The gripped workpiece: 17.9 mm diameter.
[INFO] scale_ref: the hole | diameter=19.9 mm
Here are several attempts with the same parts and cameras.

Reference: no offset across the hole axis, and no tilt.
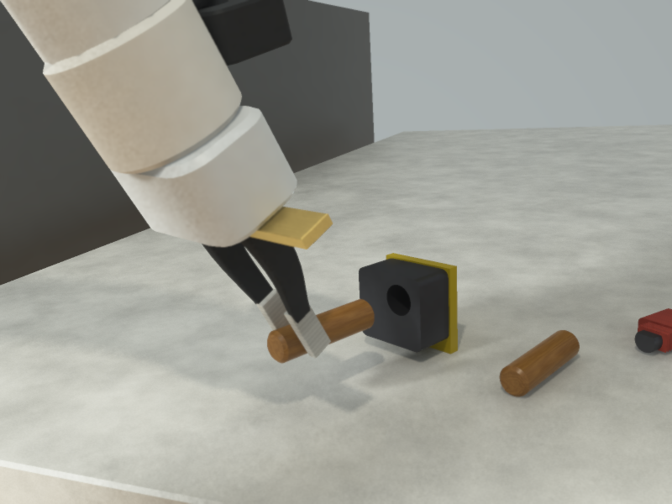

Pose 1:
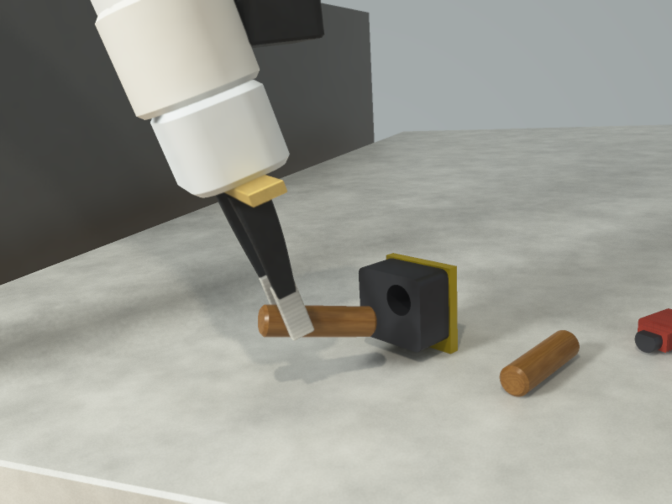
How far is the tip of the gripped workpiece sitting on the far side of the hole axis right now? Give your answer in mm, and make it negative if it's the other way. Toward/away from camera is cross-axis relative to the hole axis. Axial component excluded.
0
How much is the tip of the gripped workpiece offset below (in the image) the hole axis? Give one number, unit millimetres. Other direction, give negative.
6
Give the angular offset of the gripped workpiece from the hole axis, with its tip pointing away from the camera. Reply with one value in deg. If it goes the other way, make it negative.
-14.6
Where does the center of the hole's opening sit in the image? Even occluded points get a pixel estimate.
[398, 300]
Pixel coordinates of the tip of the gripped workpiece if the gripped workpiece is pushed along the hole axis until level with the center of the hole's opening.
[402, 309]
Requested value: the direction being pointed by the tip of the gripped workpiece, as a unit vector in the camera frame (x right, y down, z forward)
[0.93, 0.05, 0.37]
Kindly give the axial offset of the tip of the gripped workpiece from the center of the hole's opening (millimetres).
27

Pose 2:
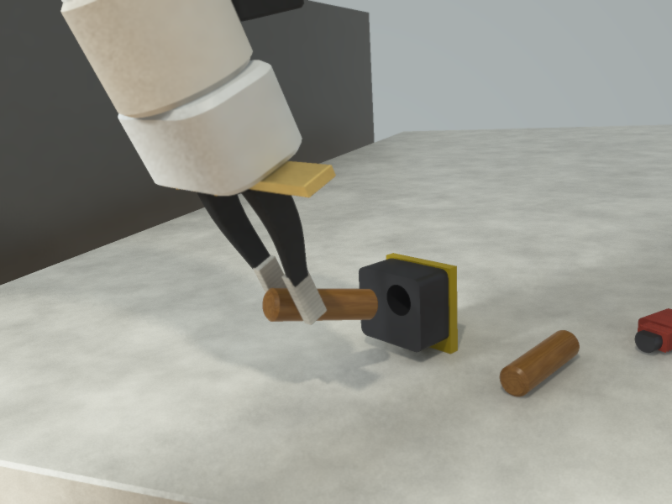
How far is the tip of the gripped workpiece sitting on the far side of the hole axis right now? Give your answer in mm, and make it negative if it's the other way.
-5
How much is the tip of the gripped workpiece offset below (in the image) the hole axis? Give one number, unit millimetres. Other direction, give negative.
-4
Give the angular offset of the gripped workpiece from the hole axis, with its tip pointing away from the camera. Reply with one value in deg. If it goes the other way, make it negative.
-3.3
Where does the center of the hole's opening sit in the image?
[398, 300]
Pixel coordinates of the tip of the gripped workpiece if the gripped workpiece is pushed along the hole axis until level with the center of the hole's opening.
[401, 292]
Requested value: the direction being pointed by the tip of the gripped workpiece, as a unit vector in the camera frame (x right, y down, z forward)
[0.83, 0.04, 0.55]
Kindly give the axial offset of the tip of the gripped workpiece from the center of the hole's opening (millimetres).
27

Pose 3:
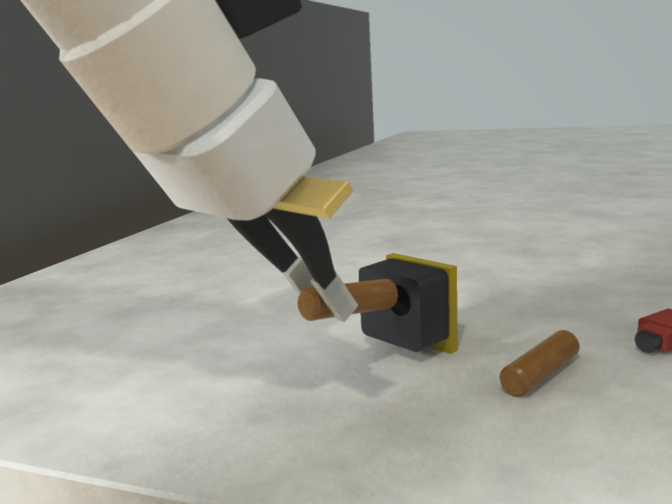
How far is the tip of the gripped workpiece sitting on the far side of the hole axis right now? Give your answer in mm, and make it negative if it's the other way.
-3
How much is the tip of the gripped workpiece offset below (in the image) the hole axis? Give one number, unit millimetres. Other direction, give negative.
-6
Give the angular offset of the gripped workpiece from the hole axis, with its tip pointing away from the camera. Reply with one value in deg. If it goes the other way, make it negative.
6.7
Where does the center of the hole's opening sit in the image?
[398, 300]
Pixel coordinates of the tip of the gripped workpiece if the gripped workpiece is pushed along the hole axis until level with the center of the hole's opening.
[398, 289]
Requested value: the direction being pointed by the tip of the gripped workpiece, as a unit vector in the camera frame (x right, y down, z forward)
[0.70, -0.05, 0.71]
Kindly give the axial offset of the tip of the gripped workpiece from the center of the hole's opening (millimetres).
9
